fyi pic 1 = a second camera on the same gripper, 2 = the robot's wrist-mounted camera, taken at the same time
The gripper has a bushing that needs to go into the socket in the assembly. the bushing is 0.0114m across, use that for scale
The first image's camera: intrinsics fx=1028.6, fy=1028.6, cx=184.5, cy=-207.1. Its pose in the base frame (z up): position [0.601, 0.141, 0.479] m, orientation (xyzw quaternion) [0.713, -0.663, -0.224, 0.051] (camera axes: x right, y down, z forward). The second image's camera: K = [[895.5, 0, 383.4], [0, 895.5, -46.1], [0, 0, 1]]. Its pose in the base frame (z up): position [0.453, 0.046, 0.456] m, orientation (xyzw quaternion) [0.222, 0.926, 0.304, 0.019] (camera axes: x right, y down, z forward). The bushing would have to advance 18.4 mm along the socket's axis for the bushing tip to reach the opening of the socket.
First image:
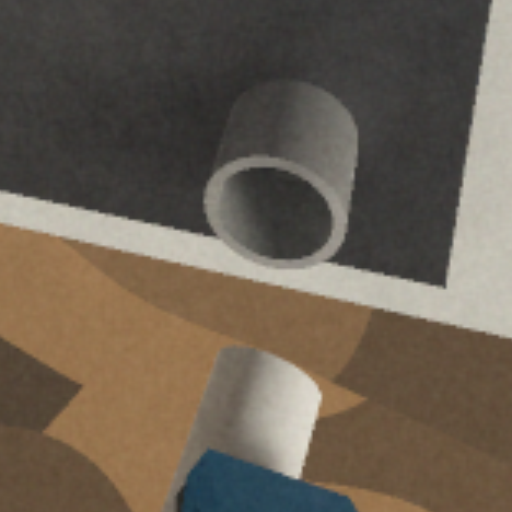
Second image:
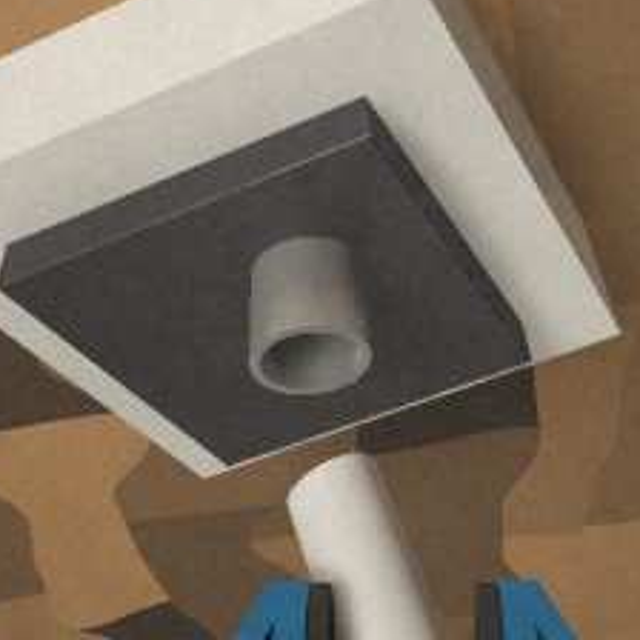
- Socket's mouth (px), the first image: [273, 214]
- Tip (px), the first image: [268, 377]
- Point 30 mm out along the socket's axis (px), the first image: [218, 450]
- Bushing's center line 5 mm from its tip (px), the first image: [252, 426]
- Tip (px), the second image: [332, 483]
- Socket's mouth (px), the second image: [310, 361]
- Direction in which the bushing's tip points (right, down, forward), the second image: [-0.40, -0.53, 0.75]
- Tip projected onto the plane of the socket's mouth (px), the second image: [325, 343]
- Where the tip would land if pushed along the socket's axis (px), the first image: [295, 242]
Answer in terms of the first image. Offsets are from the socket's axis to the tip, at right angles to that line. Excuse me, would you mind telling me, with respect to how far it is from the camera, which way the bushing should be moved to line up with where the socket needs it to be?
Nearer the camera
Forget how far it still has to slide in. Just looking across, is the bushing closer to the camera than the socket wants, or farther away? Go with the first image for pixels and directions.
farther away
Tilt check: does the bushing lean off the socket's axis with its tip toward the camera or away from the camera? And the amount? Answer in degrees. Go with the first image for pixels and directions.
Toward, 17 deg
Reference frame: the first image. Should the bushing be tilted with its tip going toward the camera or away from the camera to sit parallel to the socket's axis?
Away
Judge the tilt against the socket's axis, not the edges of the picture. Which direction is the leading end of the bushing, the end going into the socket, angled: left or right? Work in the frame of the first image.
right
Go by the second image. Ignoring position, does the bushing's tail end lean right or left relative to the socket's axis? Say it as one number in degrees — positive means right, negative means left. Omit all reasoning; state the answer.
18
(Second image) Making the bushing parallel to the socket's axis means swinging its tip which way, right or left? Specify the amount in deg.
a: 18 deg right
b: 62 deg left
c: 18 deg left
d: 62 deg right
a
